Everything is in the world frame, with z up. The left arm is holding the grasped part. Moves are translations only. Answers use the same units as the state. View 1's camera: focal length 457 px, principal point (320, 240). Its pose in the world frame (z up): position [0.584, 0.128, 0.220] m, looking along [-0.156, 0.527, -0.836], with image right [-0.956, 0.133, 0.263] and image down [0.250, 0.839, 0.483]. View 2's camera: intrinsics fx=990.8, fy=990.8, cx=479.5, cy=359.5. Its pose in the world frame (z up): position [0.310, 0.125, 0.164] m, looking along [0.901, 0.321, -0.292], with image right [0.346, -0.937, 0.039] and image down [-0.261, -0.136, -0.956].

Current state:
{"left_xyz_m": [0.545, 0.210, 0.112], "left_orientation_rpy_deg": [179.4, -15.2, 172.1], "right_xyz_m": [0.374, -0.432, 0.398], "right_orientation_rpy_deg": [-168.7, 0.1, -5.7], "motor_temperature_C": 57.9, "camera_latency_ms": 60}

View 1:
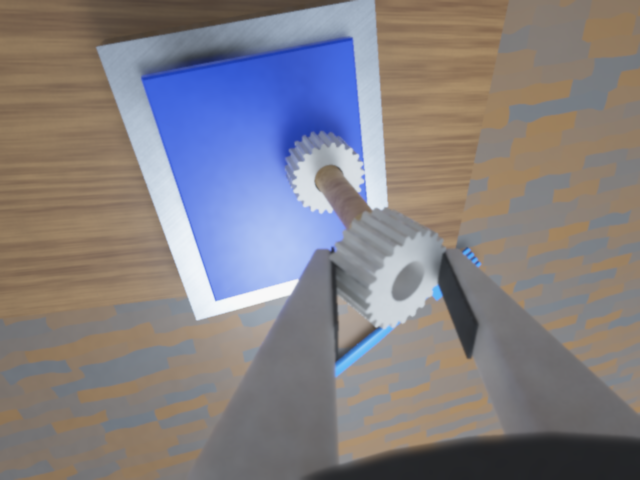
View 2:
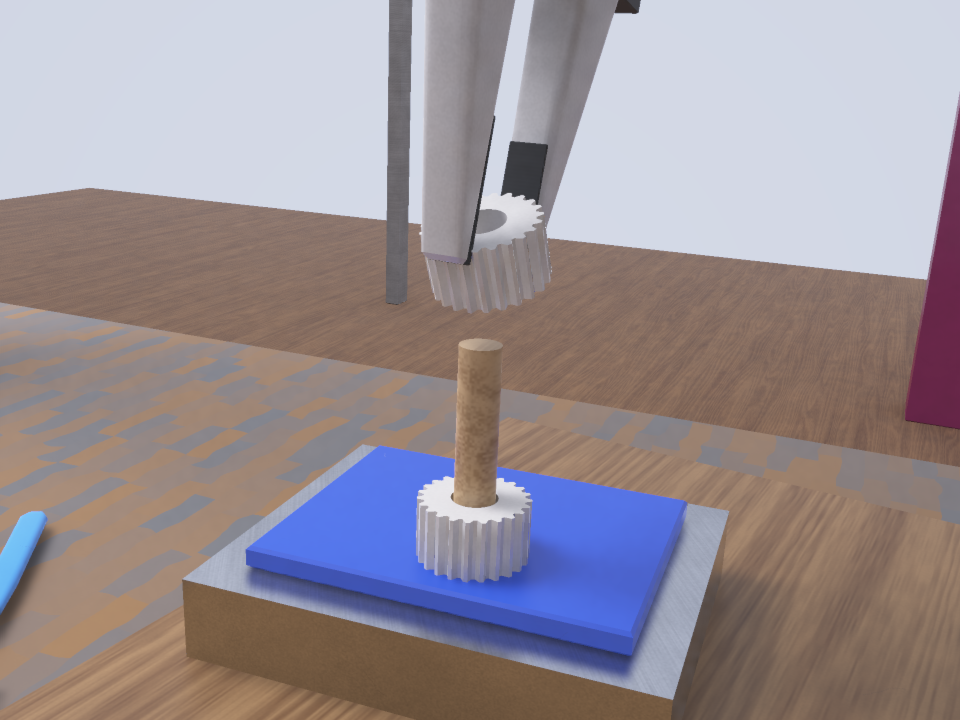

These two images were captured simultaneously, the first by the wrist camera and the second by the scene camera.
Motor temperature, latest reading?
57.9 C
